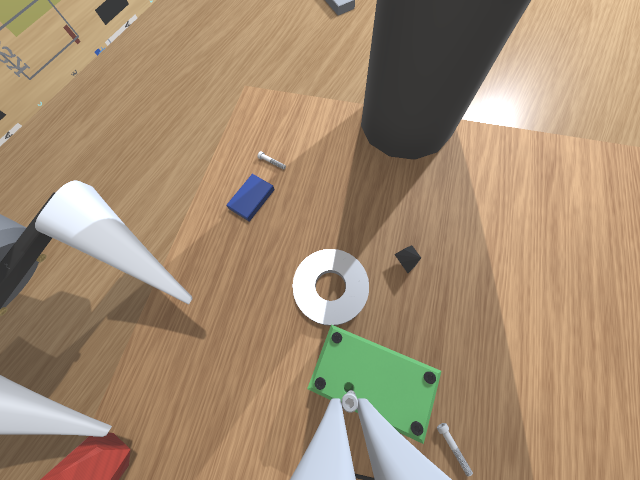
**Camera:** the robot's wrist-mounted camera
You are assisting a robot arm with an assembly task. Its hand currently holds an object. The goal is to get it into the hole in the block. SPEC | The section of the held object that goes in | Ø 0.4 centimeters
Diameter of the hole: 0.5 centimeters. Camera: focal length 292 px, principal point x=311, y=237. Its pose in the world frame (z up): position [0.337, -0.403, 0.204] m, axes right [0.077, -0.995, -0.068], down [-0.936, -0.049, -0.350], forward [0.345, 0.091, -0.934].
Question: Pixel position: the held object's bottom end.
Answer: x=351, y=395
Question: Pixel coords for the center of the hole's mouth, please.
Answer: x=348, y=388
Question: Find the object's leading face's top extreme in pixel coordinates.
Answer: x=351, y=390
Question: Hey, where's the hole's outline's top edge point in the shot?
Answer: x=348, y=383
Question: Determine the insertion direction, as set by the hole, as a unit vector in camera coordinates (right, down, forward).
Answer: [0.07, 0.35, 0.93]
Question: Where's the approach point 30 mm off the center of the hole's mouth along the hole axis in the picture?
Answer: x=352, y=397
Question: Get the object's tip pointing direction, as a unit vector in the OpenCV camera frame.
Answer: [0.15, 0.38, 0.91]
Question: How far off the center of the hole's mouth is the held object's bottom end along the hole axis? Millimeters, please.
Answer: Unclear from nearly end-on: roughly 15 to 33 mm. A look from the side would settle it.
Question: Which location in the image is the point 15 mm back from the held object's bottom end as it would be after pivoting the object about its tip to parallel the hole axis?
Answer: x=353, y=401
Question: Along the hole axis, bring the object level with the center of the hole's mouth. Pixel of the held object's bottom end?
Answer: x=348, y=388
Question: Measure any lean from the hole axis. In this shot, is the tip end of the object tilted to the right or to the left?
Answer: It's tilted to the right.
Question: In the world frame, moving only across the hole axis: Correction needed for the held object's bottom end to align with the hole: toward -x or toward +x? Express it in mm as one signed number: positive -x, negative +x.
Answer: 0
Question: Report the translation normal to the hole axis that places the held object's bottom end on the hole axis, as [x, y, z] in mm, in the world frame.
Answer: [0.1, 0.0, 0.0]
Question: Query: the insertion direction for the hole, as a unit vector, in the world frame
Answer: [0.00, 0.00, -1.00]
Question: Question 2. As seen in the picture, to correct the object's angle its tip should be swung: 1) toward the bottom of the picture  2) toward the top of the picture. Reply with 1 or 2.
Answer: 2
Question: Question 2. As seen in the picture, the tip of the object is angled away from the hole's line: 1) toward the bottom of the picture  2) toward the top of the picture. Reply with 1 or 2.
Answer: 1
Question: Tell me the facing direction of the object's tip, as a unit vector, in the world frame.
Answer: [-0.03, -0.08, -1.00]
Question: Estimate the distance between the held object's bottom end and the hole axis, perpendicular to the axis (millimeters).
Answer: 0
